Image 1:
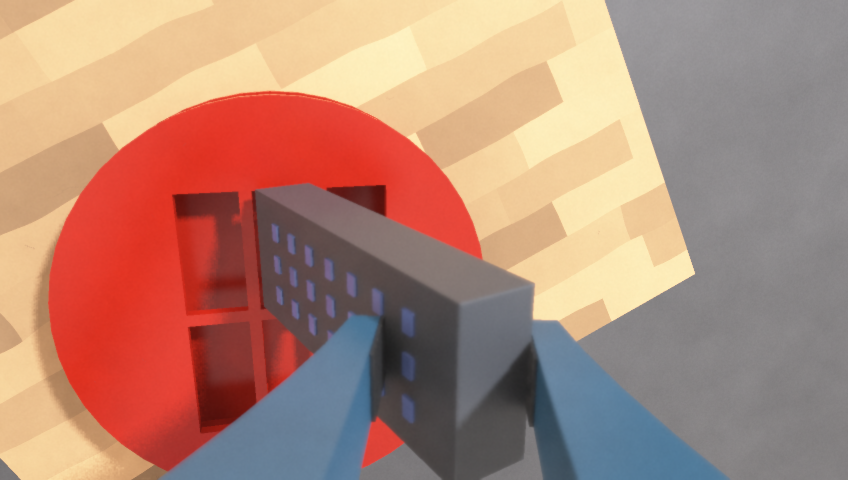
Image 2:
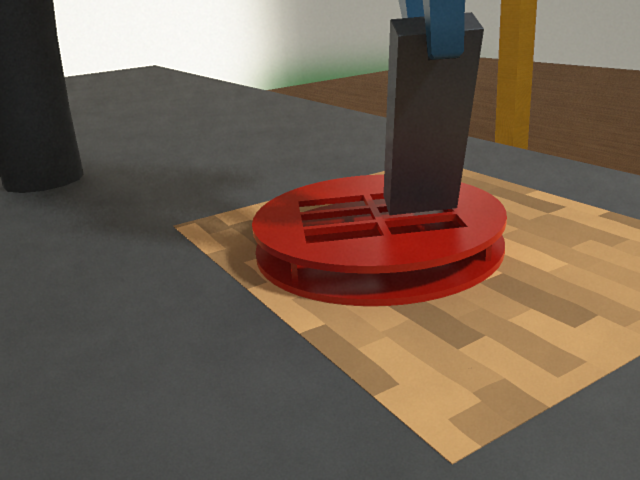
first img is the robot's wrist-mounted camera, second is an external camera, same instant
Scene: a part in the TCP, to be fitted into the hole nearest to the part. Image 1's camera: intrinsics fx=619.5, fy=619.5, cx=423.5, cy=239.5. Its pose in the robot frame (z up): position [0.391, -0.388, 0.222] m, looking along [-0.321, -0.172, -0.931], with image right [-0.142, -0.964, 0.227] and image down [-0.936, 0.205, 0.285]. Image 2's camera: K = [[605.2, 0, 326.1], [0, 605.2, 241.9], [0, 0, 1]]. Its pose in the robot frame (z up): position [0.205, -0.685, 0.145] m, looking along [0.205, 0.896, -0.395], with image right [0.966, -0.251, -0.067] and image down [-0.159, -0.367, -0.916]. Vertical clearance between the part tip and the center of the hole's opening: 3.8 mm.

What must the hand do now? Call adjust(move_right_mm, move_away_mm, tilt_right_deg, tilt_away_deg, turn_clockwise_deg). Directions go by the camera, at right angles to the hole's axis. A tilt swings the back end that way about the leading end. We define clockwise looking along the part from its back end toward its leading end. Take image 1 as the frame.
adjust(0.2, 3.0, -20, -1, 0)

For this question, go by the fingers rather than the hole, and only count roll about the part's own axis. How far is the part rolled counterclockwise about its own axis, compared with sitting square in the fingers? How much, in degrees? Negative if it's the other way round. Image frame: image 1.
0
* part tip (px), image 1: (285, 244)
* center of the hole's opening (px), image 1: (286, 249)
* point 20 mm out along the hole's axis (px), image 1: (288, 269)
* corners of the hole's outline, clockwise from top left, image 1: (251, 190), (314, 188), (319, 304), (260, 309)
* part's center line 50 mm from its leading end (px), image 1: (358, 294)
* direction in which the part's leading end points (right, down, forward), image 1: [-0.55, -0.25, 0.79]
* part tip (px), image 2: (419, 202)
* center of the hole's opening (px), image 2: (414, 209)
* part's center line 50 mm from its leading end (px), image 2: (426, 127)
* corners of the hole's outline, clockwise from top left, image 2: (376, 206), (444, 200), (454, 211), (383, 218)
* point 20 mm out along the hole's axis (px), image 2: (414, 175)
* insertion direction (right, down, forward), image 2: [0.07, 0.92, 0.39]
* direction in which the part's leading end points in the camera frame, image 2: [0.03, 0.72, 0.69]
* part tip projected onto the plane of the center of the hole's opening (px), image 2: (419, 208)
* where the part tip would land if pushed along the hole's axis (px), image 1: (285, 241)

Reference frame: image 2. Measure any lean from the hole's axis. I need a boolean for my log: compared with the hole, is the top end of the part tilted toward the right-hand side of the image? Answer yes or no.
yes

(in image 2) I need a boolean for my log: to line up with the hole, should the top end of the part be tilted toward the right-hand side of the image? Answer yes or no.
no
